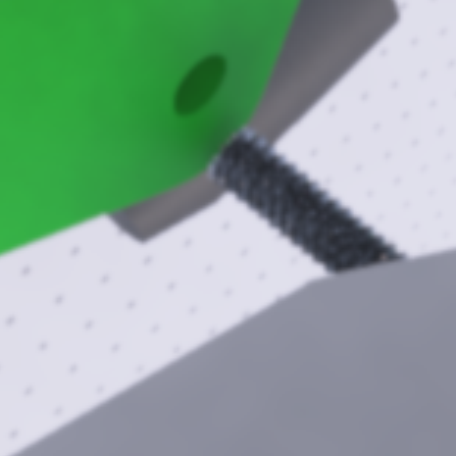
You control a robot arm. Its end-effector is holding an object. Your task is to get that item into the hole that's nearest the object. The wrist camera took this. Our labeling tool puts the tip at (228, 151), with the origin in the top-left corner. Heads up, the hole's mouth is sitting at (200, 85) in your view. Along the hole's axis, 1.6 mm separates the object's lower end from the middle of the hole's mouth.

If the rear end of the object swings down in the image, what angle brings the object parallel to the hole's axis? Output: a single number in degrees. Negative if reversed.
-1
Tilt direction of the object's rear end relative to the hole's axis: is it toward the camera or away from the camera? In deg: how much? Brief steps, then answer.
Tip at (228, 151)
10 mm back along its center line: (313, 219)
If it were straight, that would be at (310, 215)
The difference has a component of 5.8 px away from the camera
At about 4.23 px/mm, that's 5.8 / 4.23 = 1.4 mm
Its rear end leans asin(1.4 / 10) = 8° that way, so its tip points toward the camera
Answer: away, 8°
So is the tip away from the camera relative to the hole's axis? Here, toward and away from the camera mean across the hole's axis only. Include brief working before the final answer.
Tip at (228, 151), hole at (200, 85)
Gap along the axis ≈ 1.6 mm
Pushed straight in, it lands at (215, 141)
Its miss has a component of 46.9 px away from the camera
Scale that way ≈ 5.27 px/mm
Offset = 46.9 / 5.27 = 8.9 mm
Answer: yes
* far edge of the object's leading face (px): (236, 156)
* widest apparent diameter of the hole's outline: 75 px
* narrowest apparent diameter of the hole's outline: 35 px
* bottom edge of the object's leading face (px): (207, 176)
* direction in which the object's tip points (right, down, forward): [-0.77, -0.61, 0.19]
